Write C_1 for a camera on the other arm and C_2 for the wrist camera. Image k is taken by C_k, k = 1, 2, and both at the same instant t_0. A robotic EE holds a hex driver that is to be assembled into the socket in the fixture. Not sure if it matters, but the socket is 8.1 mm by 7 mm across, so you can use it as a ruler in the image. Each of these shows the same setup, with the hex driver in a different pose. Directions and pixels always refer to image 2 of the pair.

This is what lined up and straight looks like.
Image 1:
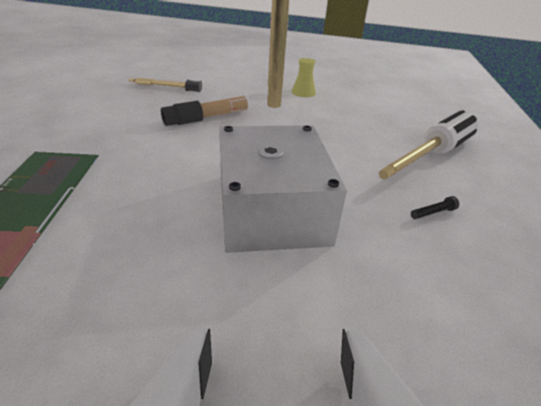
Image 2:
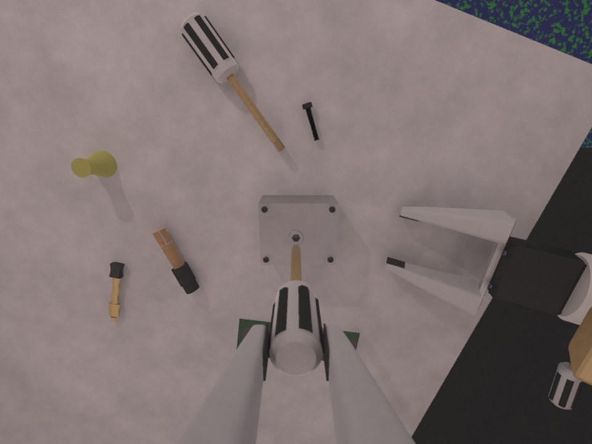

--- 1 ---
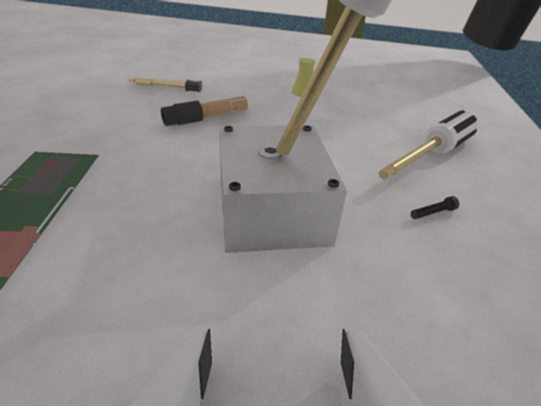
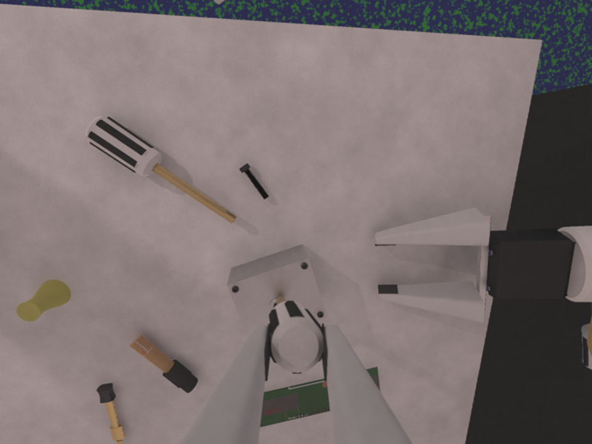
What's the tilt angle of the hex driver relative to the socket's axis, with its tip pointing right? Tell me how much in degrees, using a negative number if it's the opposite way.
-2
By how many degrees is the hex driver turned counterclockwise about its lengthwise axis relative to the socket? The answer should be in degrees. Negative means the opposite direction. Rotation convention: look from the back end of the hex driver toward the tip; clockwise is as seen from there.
+2
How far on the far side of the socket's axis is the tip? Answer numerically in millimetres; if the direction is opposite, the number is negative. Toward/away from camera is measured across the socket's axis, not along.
-6.1

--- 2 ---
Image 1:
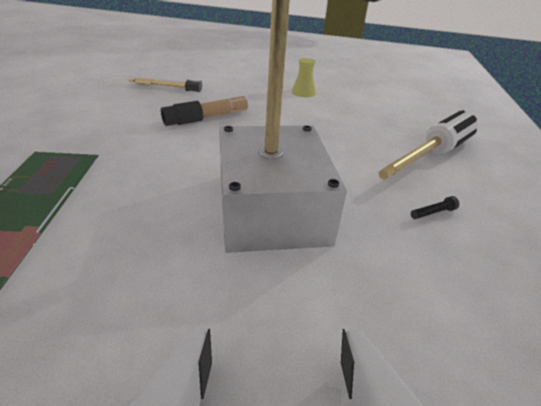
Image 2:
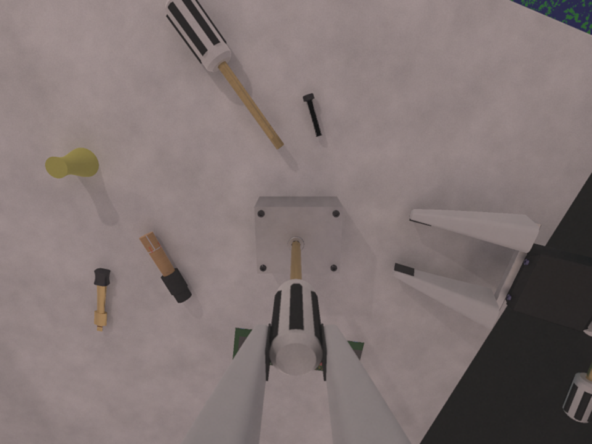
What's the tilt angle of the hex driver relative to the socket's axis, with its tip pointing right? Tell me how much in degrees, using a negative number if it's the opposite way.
0
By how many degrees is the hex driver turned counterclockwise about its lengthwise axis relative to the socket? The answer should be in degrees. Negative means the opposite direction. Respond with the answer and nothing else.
+21
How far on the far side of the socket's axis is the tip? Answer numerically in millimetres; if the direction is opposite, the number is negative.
-0.1

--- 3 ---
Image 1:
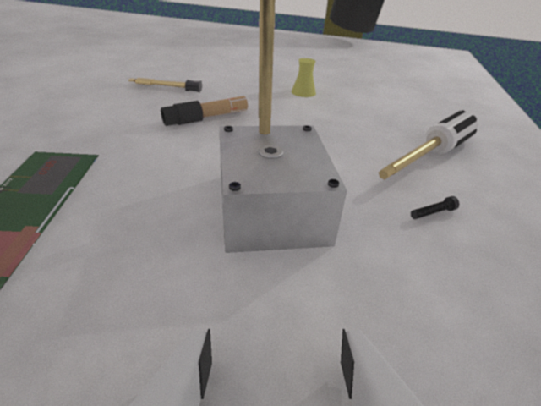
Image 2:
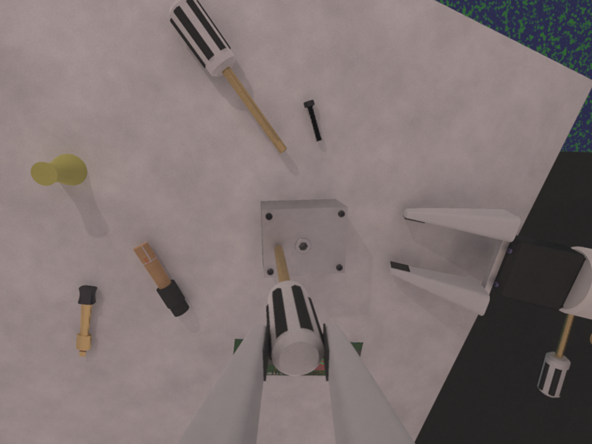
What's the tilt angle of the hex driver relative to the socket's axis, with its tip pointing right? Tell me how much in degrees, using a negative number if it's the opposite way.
+2
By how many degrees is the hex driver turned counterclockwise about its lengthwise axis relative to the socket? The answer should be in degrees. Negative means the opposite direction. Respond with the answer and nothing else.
0
